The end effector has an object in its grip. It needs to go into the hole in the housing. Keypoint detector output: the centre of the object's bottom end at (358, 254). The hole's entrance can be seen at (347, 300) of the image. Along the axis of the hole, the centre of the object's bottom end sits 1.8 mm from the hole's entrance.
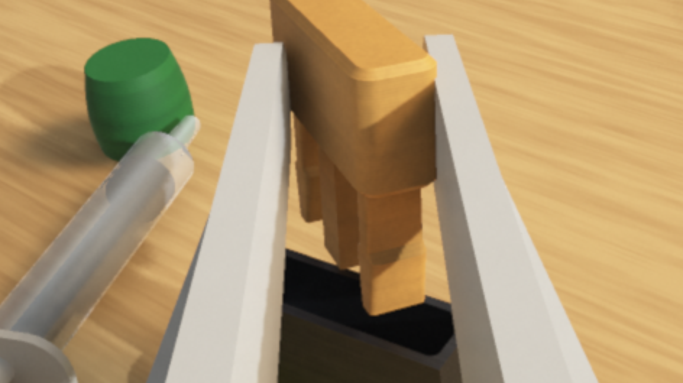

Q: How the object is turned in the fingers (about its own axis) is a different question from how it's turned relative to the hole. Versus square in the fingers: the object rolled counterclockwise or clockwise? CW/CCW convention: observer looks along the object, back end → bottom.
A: Counterclockwise
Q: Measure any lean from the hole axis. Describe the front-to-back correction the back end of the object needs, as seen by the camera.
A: Leaning toward the camera
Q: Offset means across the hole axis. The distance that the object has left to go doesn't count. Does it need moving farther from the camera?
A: No.
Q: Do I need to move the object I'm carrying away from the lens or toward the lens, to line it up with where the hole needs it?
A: I need to move it toward the lens.
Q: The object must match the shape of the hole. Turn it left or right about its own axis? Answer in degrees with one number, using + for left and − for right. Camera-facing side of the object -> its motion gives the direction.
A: -34
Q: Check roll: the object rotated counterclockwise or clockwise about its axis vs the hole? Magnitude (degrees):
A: Clockwise, 34°
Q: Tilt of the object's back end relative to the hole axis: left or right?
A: Right
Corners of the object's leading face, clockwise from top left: (299, 213), (348, 202), (425, 301), (370, 316)
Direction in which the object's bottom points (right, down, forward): [0.03, 0.92, 0.40]
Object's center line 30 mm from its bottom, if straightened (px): (324, 61)
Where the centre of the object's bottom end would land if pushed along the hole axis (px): (360, 265)
